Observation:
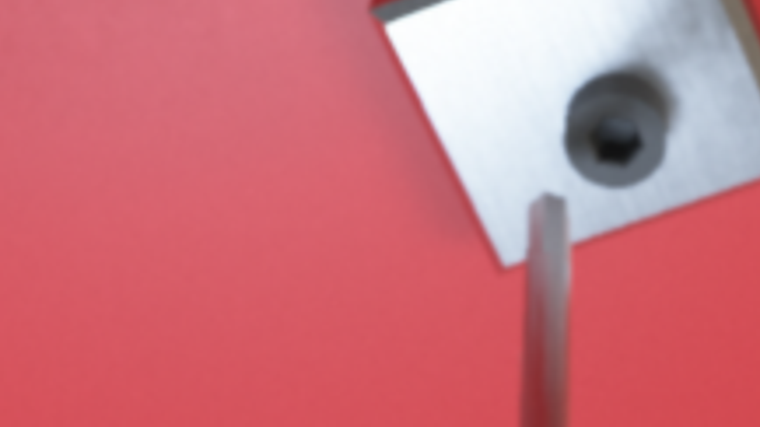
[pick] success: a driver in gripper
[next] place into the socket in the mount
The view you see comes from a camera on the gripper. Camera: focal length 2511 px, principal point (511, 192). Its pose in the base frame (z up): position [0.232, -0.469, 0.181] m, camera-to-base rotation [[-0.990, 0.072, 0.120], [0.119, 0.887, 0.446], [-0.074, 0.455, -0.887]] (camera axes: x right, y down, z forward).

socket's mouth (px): (614, 142)
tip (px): (549, 209)
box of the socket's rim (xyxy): [589, 119, 640, 164]
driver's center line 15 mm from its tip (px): (546, 307)
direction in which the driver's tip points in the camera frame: [0.02, -0.44, 0.90]
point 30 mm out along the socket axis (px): (597, 344)
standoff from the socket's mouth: 7.9 mm
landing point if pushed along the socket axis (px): (555, 161)
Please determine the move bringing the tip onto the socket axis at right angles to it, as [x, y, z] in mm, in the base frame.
[-4.6, -1.2, 0.0]
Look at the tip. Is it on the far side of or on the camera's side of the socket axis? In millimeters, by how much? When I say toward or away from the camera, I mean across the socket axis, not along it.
2.1 mm to the far side
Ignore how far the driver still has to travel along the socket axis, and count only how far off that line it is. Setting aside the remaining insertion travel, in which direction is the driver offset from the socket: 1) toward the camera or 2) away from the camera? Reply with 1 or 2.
2
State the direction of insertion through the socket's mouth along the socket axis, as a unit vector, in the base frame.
[0.00, 0.00, -1.00]
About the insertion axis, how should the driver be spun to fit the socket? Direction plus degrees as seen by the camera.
CCW 11°
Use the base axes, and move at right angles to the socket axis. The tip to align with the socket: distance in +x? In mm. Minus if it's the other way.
-4.6
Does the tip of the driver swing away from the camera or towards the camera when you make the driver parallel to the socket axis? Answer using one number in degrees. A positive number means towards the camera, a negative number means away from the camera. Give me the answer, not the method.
+1
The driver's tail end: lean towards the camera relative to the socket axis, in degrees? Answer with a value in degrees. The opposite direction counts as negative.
+1
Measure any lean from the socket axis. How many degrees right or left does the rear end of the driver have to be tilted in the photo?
3° left.
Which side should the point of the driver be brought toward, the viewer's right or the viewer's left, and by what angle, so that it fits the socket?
The viewer's right, 3°
